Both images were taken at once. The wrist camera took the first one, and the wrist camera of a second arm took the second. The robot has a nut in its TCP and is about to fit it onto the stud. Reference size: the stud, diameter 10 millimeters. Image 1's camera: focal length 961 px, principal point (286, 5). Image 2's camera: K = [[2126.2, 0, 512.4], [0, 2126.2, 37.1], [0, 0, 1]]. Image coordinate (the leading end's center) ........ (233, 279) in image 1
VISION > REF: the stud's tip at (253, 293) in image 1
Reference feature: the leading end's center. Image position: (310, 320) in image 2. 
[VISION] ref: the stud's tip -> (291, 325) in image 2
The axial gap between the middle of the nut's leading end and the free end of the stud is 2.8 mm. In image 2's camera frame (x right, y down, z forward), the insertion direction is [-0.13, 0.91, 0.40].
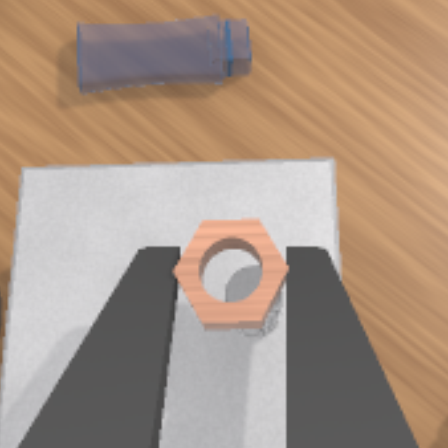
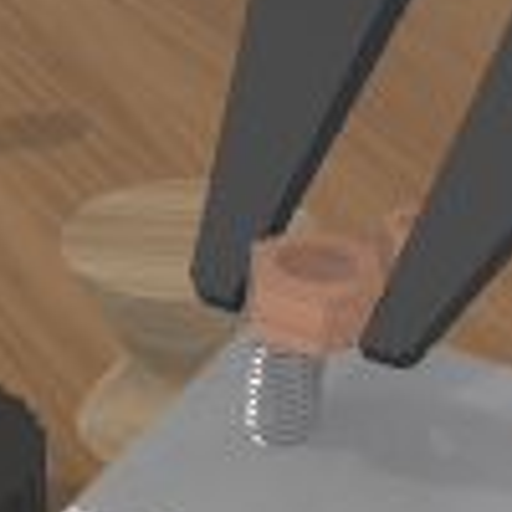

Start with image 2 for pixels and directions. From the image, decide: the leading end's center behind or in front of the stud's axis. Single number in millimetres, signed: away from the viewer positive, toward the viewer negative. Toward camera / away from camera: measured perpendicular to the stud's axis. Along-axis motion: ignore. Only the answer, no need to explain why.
-3.0

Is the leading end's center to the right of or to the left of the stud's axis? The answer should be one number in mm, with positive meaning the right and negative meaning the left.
2.3

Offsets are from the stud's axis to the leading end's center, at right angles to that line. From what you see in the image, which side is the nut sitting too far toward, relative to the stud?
The right

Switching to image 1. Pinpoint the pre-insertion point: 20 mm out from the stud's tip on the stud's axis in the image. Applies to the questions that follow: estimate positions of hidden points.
(249, 268)

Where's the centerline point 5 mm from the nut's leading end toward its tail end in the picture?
(231, 273)

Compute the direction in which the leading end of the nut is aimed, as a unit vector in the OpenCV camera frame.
[-0.01, 0.45, 0.89]

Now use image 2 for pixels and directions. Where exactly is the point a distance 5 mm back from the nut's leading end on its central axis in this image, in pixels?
(314, 286)

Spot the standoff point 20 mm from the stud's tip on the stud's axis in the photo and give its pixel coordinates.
(306, 190)

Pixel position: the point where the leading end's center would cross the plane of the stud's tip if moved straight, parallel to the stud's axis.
(308, 339)

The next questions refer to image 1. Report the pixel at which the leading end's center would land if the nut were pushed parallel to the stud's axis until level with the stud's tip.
(233, 282)
